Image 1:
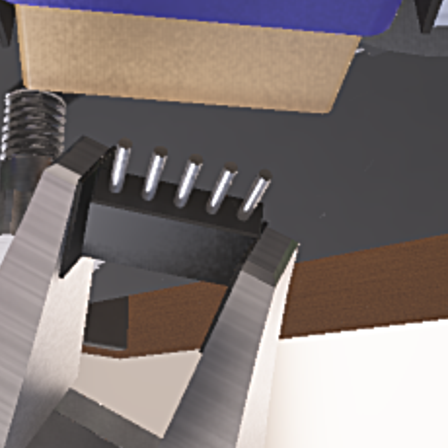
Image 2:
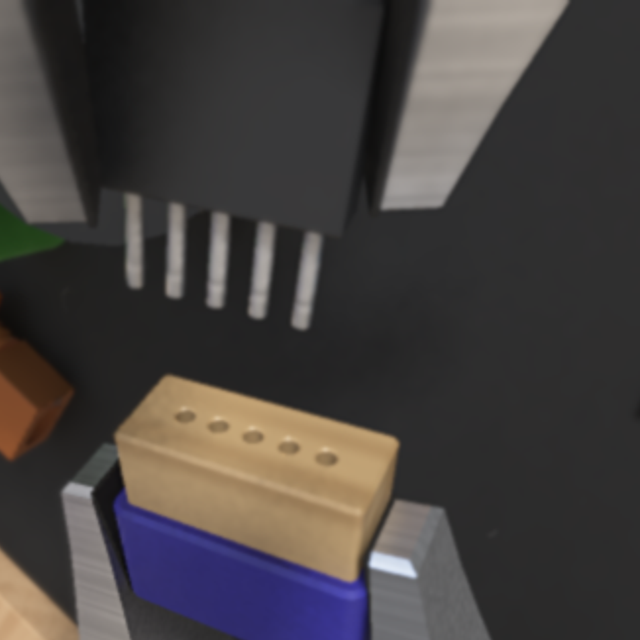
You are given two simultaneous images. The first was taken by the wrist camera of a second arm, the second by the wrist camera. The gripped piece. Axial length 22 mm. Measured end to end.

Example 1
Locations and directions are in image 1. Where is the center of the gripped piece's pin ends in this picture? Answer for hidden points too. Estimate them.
(196, 159)

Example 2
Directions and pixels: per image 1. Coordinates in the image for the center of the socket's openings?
(180, 58)

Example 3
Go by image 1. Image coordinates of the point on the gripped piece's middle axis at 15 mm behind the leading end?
(168, 230)

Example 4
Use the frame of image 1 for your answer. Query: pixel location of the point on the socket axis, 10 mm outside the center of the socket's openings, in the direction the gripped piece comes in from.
(168, 137)

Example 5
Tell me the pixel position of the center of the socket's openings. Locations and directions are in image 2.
(253, 435)

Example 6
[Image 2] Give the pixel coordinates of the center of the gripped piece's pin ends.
(216, 303)

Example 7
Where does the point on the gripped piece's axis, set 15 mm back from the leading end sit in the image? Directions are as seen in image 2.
(229, 101)

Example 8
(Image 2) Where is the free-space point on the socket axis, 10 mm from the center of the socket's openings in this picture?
(250, 343)

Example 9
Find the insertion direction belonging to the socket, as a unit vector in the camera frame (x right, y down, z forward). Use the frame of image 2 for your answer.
[0.06, 0.71, 0.70]

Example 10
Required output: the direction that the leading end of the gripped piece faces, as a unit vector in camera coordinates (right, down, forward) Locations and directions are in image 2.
[-0.05, 0.73, 0.68]

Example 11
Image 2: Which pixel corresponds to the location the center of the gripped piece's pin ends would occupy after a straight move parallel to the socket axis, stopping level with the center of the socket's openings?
(223, 425)

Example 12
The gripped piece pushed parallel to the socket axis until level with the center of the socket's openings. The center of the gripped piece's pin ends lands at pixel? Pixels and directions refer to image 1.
(216, 60)

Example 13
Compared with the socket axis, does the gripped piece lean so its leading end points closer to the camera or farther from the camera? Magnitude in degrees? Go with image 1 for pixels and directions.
3.9 degrees closer

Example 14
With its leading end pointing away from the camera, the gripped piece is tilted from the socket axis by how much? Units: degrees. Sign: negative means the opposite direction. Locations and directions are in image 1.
-3.9

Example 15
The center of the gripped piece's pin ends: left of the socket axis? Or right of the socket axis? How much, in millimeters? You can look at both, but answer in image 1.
3.0 mm right

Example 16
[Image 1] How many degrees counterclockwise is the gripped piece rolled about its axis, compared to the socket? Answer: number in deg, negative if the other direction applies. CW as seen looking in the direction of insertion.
6.3

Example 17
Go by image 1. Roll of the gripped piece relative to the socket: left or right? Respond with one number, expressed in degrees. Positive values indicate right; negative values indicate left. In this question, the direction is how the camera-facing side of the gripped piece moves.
-6.3

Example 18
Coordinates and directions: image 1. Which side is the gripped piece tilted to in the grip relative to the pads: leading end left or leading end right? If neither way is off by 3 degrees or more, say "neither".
Right

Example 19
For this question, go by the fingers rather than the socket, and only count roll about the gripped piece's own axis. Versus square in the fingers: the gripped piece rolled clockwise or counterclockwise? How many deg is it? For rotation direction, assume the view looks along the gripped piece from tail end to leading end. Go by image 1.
20.4 degrees clockwise

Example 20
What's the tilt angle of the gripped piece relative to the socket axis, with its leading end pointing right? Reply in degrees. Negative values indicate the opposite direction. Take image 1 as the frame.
5.4

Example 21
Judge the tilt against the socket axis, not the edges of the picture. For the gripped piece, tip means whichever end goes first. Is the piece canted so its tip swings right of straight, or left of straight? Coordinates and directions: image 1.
Right
